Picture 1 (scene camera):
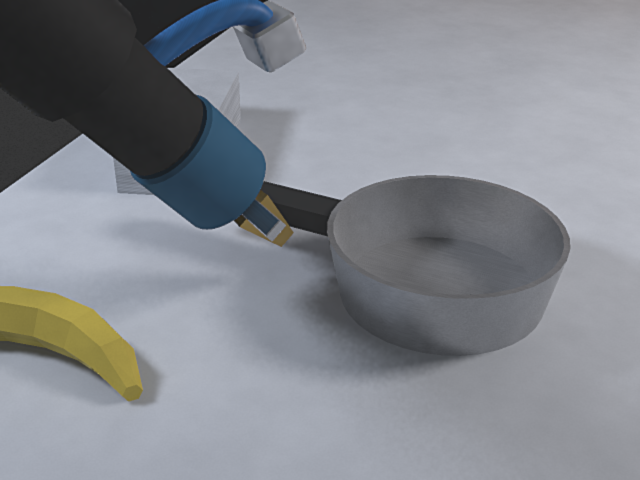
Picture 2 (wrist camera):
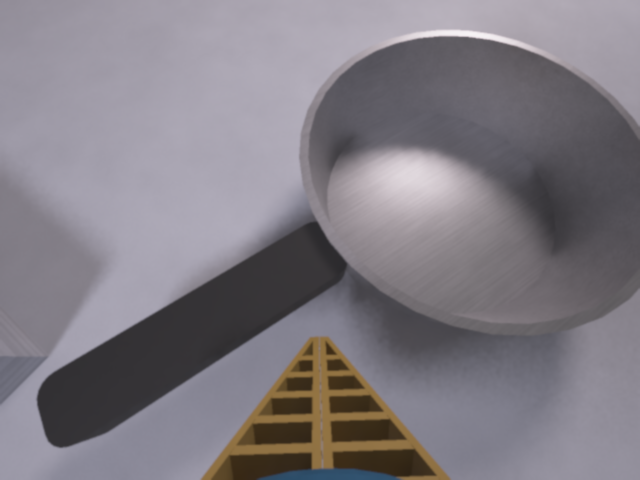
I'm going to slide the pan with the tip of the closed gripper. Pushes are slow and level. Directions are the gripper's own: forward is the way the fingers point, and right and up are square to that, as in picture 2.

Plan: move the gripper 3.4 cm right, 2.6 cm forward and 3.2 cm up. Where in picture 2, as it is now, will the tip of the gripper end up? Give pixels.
[402, 237]

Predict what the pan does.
It slides along with almost no turn.

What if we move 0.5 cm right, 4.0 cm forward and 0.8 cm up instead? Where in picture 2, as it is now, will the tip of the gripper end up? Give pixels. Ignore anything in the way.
[327, 279]

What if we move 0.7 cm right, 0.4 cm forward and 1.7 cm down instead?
[338, 381]

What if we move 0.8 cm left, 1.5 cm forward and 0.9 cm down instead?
[299, 344]
